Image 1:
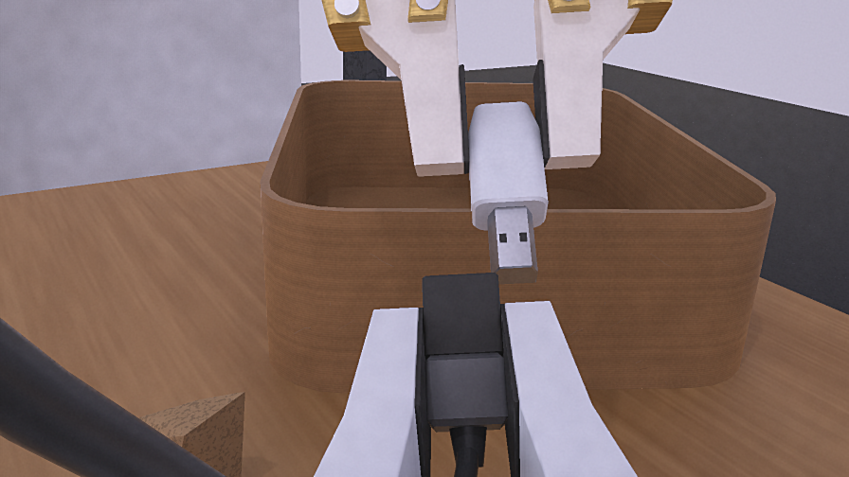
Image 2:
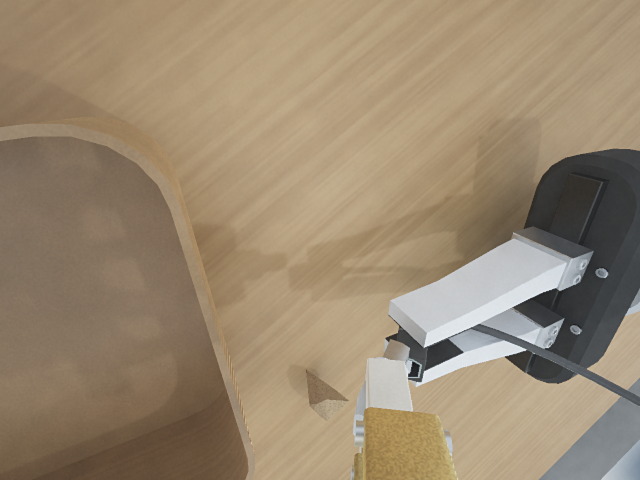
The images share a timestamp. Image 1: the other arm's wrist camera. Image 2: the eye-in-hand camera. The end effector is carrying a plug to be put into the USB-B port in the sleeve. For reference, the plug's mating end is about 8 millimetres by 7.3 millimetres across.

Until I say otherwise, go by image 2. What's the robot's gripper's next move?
Tilt the plug's back end 7.5 degrees to the right, pivoting on its tip. Move the plug 4.0 mm to the right and 9.7 mm further from the camera. Then slide it straight in.
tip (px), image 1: [514, 275]
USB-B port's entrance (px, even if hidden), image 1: [460, 283]
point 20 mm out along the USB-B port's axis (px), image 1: [454, 175]
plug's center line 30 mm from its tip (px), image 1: [502, 134]
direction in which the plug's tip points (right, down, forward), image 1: [0.03, 0.89, -0.45]
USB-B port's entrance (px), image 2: [407, 368]
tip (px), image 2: [399, 350]
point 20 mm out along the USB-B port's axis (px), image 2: [401, 414]
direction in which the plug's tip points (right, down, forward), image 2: [0.44, -0.41, 0.80]
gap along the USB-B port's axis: 2.0 mm
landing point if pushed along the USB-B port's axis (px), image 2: [399, 346]
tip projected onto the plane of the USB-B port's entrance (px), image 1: [515, 287]
